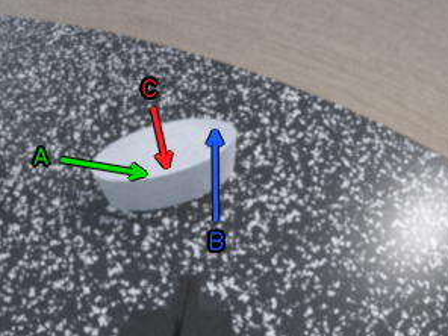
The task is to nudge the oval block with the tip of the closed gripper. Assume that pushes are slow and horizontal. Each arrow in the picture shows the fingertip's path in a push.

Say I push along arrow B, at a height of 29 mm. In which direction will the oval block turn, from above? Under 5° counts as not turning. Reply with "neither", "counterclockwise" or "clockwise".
counterclockwise

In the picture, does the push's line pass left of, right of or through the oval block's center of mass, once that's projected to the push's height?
Right of it

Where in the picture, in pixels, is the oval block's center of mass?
(167, 165)
